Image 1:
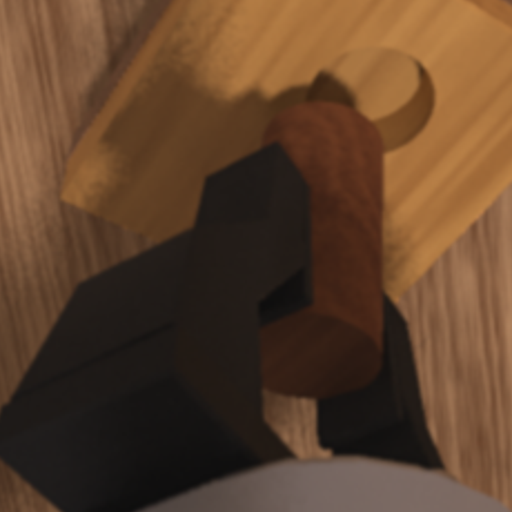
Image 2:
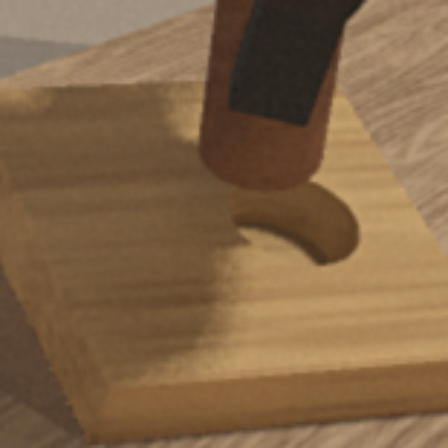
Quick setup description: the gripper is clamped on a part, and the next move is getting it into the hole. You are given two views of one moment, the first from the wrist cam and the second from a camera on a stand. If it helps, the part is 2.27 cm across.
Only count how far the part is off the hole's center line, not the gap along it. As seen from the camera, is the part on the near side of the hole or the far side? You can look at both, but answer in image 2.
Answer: far
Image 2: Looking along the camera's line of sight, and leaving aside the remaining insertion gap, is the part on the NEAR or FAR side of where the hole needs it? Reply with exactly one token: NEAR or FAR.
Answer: FAR
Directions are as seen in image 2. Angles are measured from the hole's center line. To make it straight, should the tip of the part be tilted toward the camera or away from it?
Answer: The tip should be tilted 5° toward the camera.
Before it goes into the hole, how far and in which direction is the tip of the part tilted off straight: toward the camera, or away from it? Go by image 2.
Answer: 5° away from the camera
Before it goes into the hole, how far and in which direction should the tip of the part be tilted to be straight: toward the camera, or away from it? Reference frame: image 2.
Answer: 5° toward the camera
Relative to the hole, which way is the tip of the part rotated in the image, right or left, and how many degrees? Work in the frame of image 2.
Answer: Right, 10 degrees
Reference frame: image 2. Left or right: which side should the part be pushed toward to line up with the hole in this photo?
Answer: right
